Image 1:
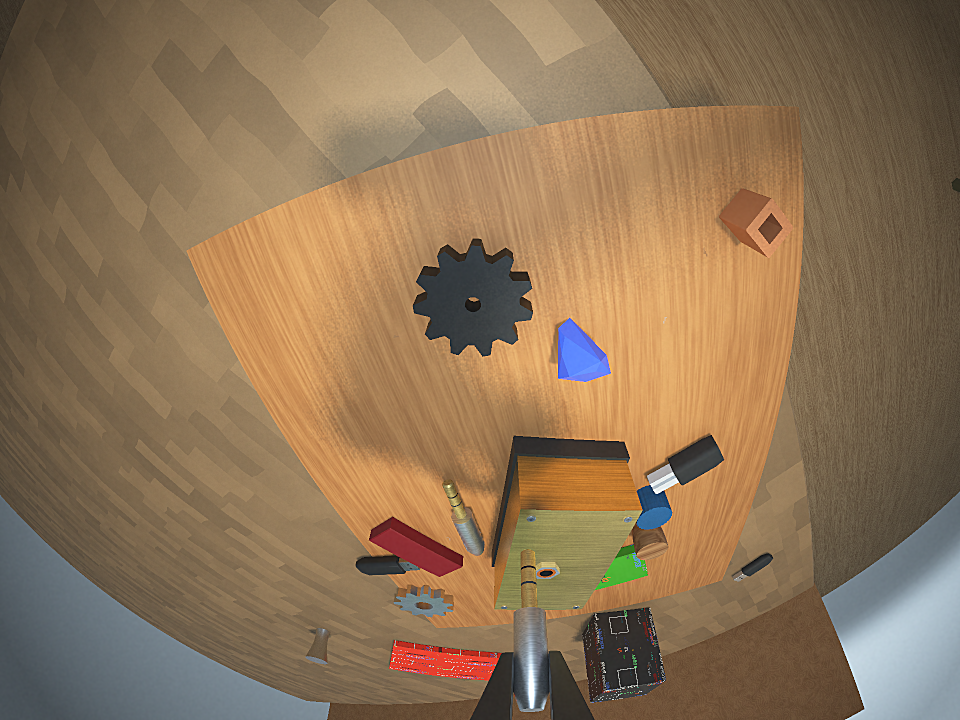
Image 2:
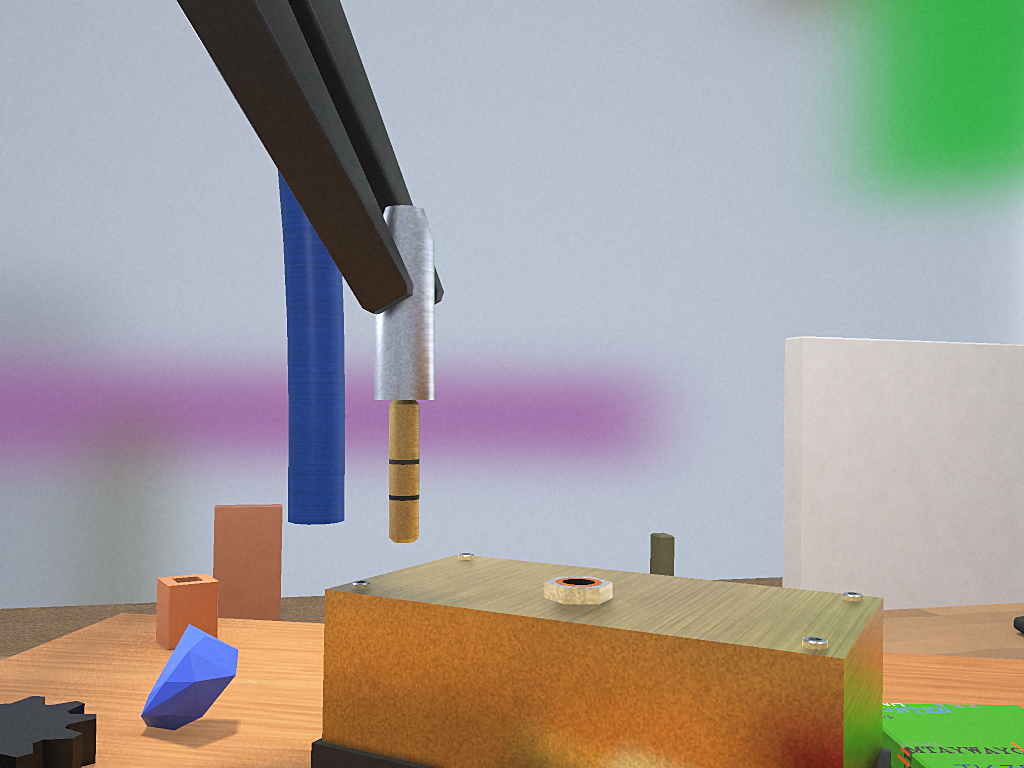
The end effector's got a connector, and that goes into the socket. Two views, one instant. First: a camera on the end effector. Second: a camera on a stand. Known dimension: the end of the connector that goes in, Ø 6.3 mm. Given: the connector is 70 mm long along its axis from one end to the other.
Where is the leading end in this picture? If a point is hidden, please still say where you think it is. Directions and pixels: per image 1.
[527, 551]

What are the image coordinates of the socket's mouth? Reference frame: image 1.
[546, 573]

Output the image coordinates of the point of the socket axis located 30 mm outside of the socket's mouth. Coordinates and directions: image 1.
[550, 625]

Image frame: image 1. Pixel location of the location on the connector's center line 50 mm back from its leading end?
[530, 659]

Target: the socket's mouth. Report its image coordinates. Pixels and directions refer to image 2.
[578, 582]

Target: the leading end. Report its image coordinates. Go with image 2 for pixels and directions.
[404, 541]

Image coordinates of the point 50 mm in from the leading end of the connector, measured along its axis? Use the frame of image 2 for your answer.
[404, 305]

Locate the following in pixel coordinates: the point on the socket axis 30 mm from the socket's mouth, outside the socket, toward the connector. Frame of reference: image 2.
[580, 438]

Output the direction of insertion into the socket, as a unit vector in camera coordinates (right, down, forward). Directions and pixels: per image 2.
[-0.02, 1.00, -0.02]

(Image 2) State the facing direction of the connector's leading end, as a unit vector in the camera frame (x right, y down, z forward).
[0.00, 1.00, 0.00]

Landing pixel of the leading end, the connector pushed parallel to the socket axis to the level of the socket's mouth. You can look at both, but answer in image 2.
[403, 577]

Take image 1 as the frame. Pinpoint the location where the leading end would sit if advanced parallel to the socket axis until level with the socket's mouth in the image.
[526, 537]

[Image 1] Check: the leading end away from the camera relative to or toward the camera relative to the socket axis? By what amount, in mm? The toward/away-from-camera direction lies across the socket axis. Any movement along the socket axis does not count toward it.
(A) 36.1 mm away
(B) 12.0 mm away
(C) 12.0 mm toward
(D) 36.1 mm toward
D

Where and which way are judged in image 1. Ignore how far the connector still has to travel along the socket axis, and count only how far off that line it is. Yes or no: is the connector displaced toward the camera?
Yes

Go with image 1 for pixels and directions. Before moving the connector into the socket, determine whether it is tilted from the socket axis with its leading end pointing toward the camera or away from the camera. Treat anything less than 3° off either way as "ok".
ok

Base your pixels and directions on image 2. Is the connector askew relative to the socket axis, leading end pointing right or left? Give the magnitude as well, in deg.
Right, 1°
